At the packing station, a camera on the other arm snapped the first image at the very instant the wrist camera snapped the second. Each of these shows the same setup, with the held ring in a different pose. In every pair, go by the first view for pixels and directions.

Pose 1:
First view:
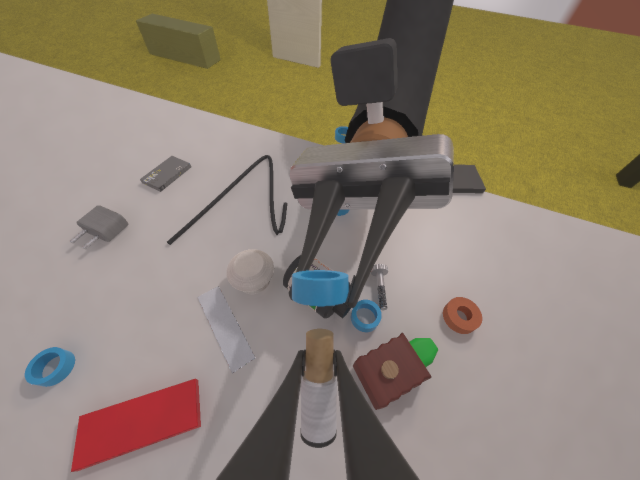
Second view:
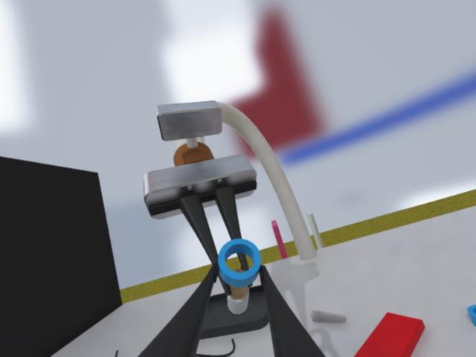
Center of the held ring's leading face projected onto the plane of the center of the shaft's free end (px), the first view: (319, 333)
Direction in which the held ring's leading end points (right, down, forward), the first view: [-0.01, 1.00, 0.04]
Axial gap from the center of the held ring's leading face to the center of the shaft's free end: 19 mm

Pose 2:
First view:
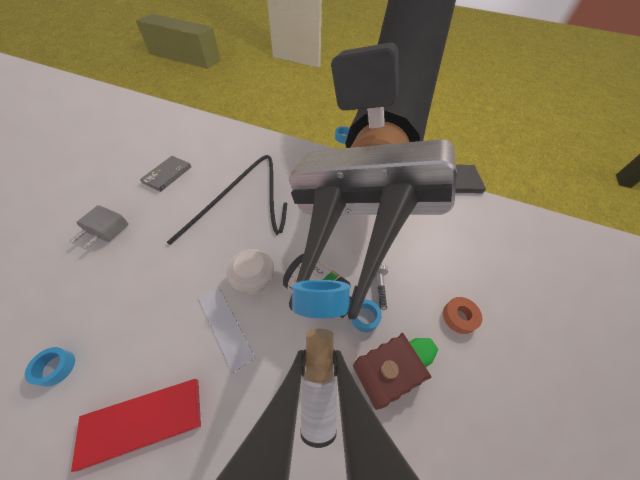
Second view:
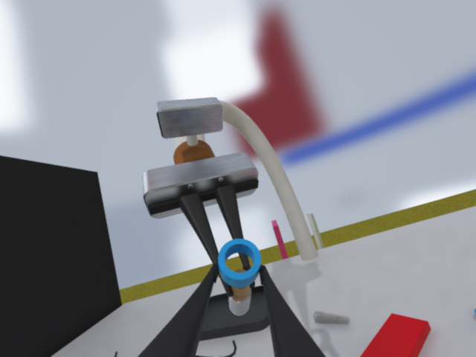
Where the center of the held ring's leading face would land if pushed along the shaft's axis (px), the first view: (320, 336)
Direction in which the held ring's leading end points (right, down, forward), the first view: [-0.01, 1.00, 0.03]
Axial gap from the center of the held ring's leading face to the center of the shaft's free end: 14 mm

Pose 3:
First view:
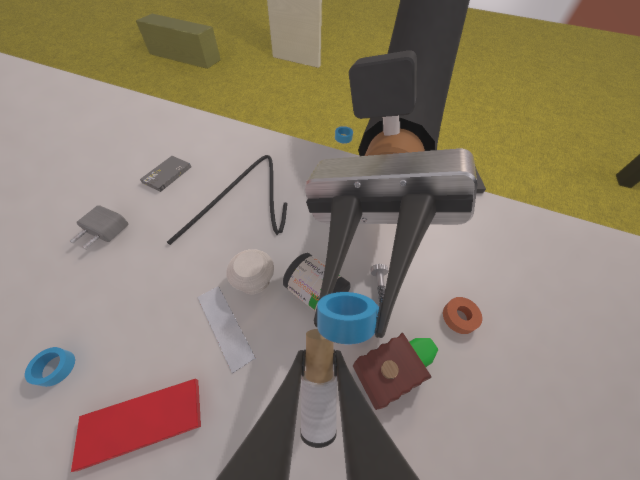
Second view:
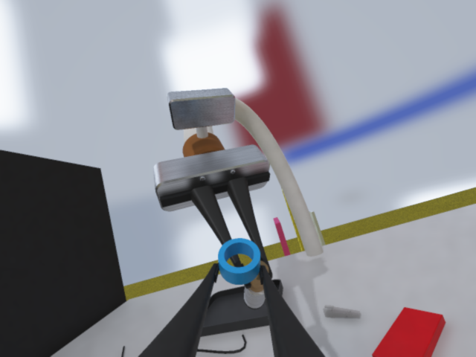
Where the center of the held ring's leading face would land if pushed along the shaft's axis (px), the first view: (346, 338)
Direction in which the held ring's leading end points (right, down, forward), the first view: [0.00, 0.97, 0.23]
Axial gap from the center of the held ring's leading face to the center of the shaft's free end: 6 mm

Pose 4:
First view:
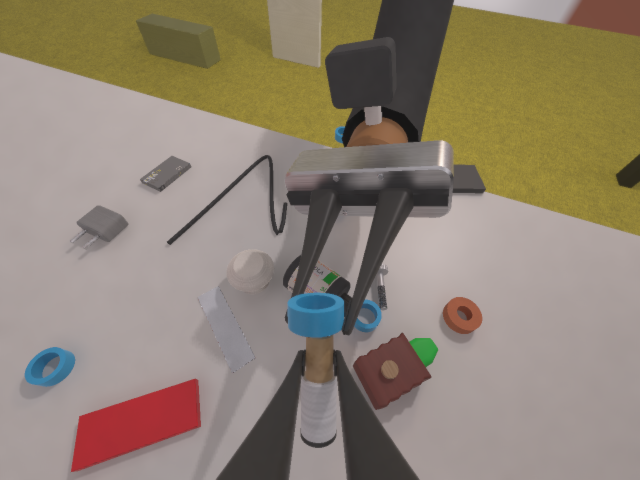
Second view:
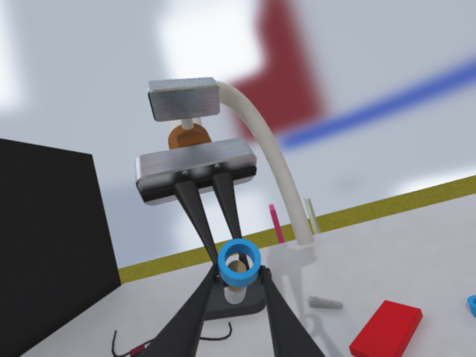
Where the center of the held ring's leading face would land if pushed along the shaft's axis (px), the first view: (315, 333)
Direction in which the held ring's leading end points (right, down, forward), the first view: [0.00, 0.99, 0.12]
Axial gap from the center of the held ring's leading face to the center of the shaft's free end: 5 mm

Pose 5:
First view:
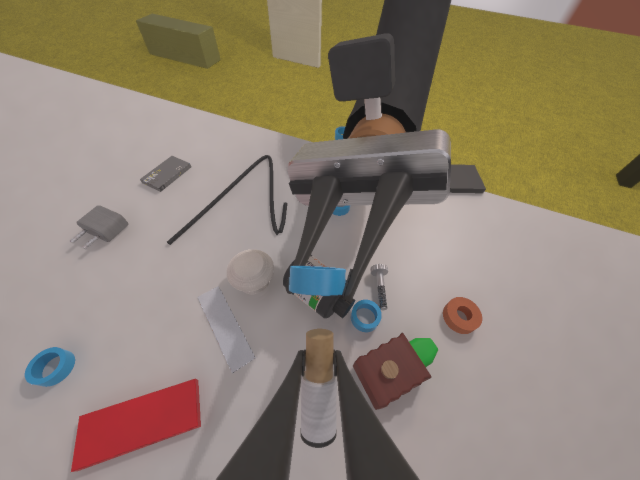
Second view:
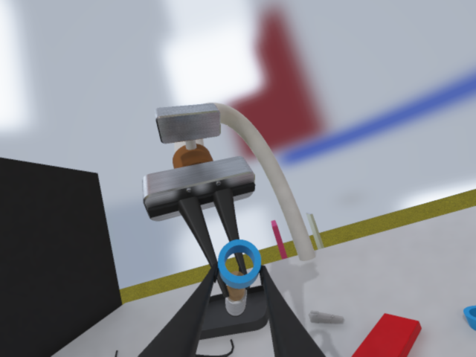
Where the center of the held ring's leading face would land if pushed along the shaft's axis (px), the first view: (316, 333)
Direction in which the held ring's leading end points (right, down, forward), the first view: [-0.05, 1.00, -0.07]
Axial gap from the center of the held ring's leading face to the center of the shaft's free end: 22 mm
